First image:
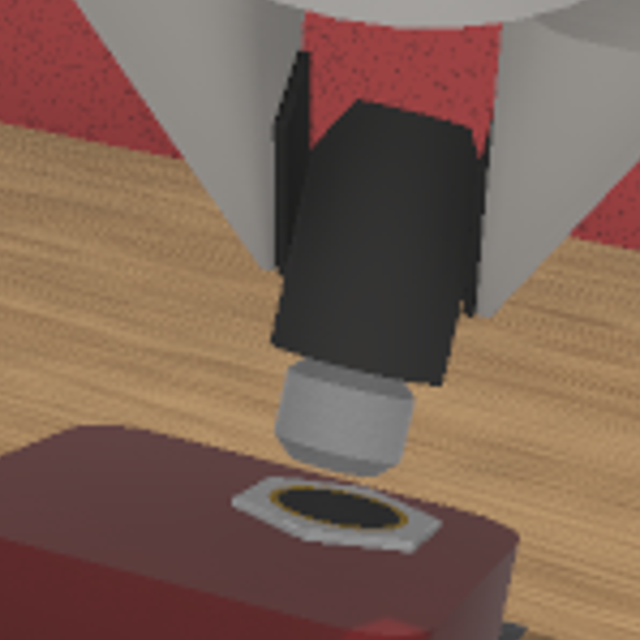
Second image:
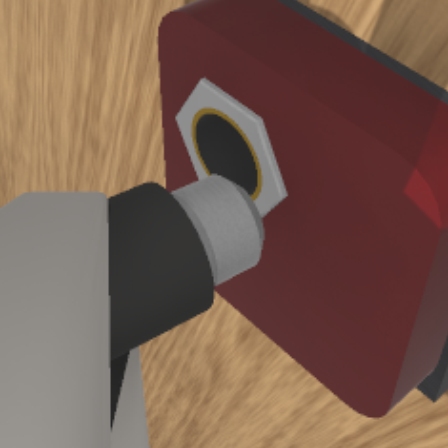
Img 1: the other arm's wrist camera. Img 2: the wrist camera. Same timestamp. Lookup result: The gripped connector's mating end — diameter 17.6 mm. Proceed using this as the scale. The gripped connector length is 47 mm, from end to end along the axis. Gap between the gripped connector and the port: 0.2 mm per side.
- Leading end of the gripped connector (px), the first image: (333, 465)
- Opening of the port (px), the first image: (339, 507)
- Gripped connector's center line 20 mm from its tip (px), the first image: (366, 320)
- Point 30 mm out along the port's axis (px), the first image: (376, 302)
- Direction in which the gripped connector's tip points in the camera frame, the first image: [-0.24, 0.95, 0.19]
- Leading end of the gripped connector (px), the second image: (243, 215)
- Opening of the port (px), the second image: (225, 156)
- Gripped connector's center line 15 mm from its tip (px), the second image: (170, 249)
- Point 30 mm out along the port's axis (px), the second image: (95, 230)
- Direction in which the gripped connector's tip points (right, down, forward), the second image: [0.77, -0.40, 0.50]
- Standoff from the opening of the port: 10 mm
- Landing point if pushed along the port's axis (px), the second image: (283, 190)
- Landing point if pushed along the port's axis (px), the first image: (320, 534)
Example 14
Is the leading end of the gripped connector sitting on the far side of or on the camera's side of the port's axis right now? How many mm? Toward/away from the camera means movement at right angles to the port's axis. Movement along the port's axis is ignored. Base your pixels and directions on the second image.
11 mm to the camera's side
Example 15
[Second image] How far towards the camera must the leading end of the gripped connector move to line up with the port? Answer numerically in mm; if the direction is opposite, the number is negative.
-11
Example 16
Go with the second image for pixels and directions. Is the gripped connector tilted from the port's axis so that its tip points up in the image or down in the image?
Down
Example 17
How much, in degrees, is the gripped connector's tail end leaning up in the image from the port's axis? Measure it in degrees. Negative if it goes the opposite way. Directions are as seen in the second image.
7
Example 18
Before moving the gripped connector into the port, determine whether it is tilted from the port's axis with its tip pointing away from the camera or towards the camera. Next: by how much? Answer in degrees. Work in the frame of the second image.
4 degrees towards
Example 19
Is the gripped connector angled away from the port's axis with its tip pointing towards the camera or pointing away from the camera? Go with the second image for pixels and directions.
Towards
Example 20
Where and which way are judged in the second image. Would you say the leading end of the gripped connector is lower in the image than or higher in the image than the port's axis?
Lower
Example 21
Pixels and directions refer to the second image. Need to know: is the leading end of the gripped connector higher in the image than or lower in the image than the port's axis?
Lower
